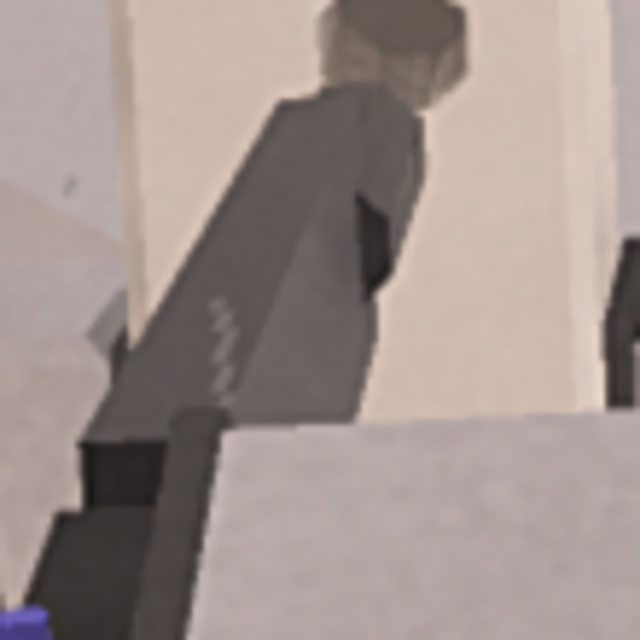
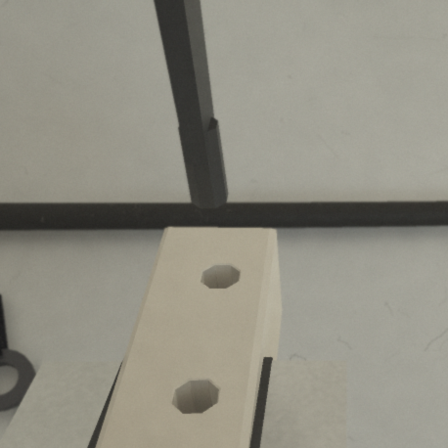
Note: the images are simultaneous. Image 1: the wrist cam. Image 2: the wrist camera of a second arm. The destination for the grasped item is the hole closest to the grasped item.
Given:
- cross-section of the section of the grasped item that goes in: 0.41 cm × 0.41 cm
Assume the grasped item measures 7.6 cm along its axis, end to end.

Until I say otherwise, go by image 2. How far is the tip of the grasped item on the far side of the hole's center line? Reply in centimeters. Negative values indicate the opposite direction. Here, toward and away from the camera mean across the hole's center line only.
0.02
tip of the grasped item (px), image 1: (357, 145)
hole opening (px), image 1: (391, 44)
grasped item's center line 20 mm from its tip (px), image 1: (267, 377)
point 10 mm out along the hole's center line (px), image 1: (362, 135)
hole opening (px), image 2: (220, 275)
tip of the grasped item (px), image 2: (210, 199)
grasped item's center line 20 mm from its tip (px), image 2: (183, 33)
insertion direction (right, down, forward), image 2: [-0.06, 0.76, 0.64]
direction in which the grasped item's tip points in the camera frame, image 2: [-0.04, 0.76, 0.64]
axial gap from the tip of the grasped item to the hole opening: 1.16 cm
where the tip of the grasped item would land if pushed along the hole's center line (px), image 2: (220, 274)
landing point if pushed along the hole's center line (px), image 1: (391, 39)

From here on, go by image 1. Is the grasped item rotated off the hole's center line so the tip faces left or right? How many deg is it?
right, 1 degree
